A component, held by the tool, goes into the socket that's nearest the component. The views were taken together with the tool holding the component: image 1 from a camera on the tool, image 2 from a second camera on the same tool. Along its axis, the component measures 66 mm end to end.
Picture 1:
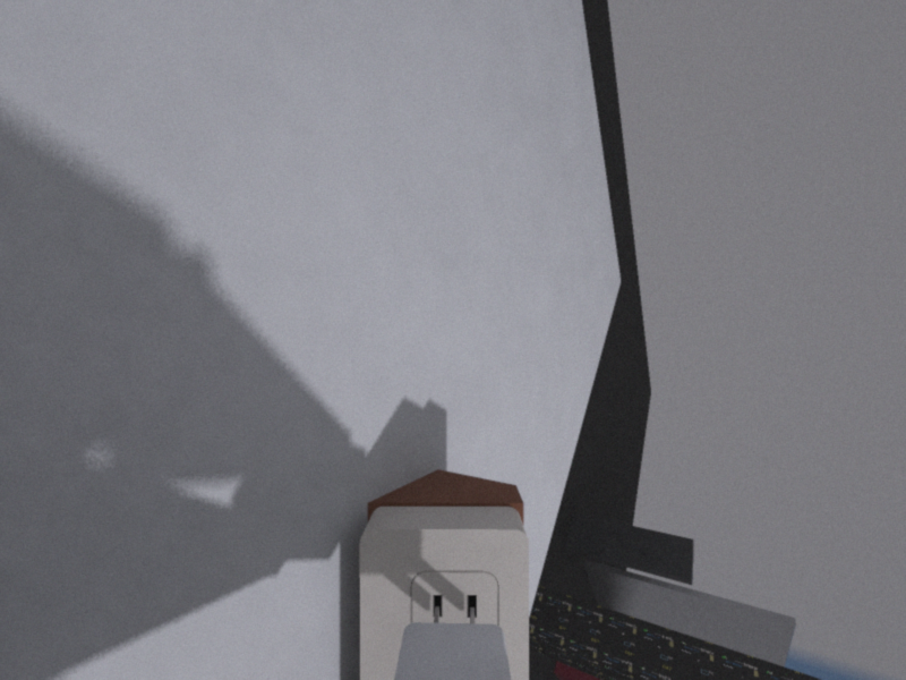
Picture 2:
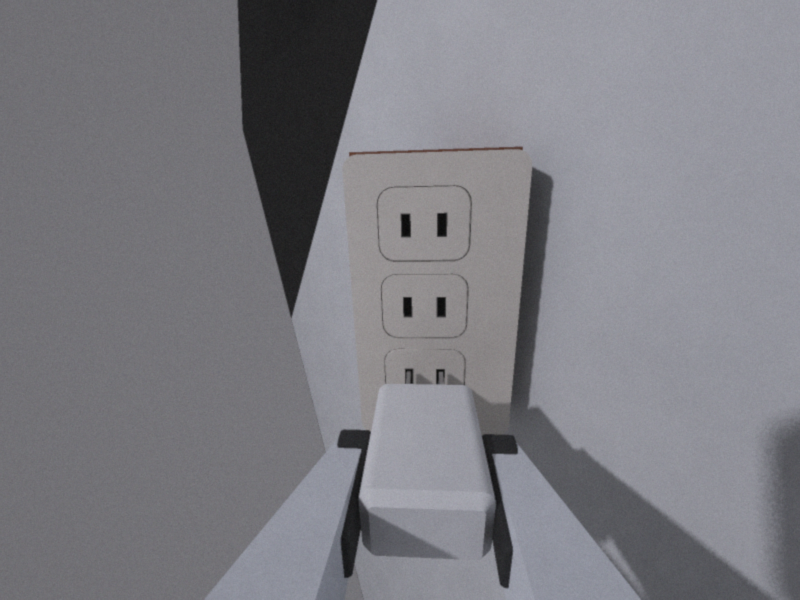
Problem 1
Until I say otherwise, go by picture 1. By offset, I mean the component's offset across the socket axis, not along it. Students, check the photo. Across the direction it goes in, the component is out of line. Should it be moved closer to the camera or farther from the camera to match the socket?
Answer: Closer
